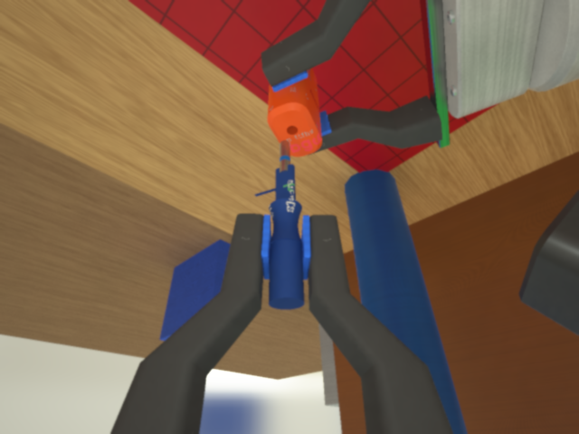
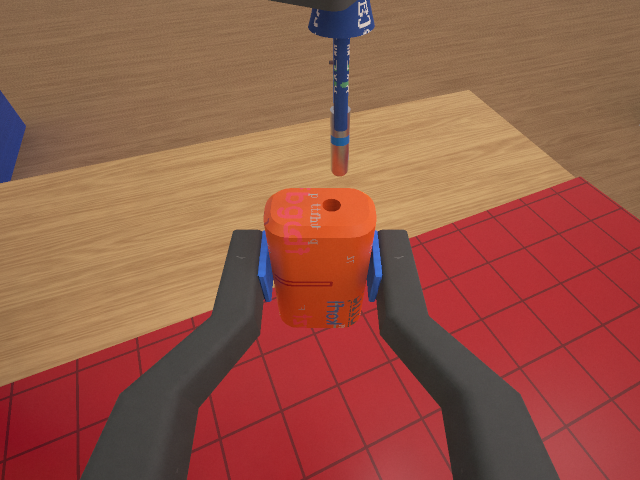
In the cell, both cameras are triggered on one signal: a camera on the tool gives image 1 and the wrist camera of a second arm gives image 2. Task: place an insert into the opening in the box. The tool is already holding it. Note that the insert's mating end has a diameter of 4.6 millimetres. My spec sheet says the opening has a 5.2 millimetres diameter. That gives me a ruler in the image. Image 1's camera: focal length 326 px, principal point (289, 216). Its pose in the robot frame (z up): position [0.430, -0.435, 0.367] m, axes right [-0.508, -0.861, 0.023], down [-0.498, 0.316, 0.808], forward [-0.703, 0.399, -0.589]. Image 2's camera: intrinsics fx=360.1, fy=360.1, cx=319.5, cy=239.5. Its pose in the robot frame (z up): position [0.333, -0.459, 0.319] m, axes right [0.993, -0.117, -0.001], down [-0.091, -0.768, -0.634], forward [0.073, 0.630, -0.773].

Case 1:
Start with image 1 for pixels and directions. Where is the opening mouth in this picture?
(292, 130)
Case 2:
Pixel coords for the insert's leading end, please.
(284, 143)
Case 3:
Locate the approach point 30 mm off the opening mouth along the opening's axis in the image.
(292, 179)
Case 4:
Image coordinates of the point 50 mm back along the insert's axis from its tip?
(285, 243)
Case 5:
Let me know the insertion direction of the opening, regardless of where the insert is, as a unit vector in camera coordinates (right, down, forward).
[0.00, -0.81, 0.58]
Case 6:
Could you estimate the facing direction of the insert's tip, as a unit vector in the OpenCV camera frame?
[-0.02, -0.83, 0.56]
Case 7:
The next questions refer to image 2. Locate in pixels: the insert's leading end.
(339, 172)
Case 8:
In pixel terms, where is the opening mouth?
(331, 205)
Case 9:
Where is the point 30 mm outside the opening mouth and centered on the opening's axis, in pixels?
(334, 103)
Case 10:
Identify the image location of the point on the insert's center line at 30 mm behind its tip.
(340, 52)
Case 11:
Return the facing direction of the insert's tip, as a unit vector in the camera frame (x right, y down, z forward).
[0.03, 0.65, 0.76]
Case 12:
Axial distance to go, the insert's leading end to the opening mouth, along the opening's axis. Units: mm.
9.4 mm
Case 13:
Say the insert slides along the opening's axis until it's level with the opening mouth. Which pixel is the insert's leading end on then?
(338, 198)
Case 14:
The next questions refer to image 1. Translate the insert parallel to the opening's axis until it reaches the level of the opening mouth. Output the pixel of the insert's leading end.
(284, 129)
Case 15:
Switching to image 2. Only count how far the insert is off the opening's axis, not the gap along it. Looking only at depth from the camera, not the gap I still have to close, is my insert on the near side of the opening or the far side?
It's on the far side.
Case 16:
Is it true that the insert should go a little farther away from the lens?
No
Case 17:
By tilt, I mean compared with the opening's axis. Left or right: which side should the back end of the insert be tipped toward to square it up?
Right
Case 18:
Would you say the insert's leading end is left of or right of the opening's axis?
Right
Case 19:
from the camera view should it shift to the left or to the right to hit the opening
to the left
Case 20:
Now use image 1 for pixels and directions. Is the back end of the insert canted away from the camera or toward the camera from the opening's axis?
Away
